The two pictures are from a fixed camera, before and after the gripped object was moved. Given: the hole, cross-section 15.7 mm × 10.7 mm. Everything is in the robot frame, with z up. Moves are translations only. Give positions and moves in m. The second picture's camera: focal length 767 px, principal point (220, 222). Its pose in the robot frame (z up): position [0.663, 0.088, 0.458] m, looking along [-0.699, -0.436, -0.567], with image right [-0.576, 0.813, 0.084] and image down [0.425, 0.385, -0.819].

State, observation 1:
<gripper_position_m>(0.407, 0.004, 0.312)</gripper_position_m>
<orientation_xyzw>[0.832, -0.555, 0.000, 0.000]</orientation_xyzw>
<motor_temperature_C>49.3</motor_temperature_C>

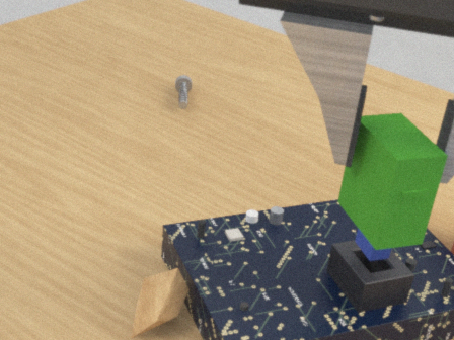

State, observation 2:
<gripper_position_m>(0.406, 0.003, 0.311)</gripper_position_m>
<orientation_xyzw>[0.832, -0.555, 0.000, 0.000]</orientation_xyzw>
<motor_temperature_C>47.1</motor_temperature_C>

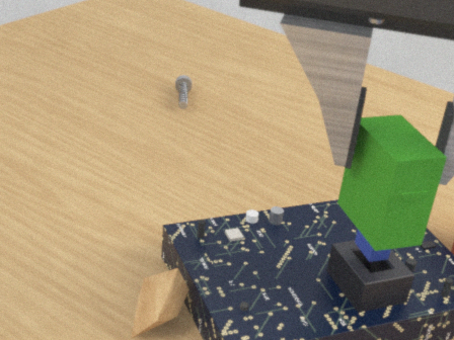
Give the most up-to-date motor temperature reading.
47.1 C

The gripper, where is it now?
(0.406, 0.003, 0.311)

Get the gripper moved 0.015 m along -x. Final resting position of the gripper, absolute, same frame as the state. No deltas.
(0.391, 0.003, 0.311)

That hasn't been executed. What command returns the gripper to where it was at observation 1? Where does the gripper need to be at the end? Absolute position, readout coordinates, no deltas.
(0.407, 0.004, 0.312)
